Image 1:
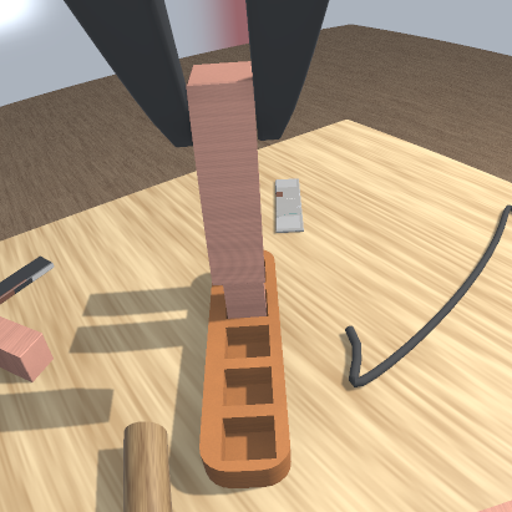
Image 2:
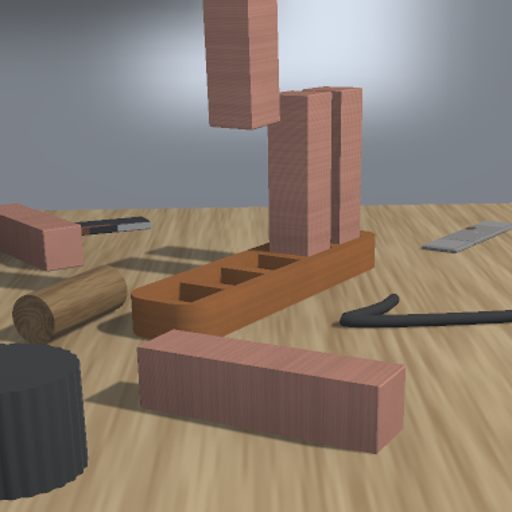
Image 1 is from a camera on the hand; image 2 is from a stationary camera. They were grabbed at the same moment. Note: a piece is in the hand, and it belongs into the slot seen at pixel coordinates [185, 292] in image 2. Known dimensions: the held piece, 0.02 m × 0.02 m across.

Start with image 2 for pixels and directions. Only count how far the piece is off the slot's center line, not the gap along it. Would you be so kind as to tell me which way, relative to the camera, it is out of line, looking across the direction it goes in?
Away from the camera
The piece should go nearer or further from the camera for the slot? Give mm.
Nearer, 32 mm.
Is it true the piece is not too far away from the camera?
No
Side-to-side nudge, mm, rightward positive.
-25 mm
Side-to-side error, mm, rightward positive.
25 mm
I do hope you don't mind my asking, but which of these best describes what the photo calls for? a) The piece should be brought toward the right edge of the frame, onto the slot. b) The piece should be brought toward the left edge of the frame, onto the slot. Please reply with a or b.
b
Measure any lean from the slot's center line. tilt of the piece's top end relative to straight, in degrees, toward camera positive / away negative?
+3.5°
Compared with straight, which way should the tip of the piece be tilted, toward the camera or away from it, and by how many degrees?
Toward the camera, 3.5°
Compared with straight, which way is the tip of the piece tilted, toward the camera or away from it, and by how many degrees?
Away from the camera, 3.5°
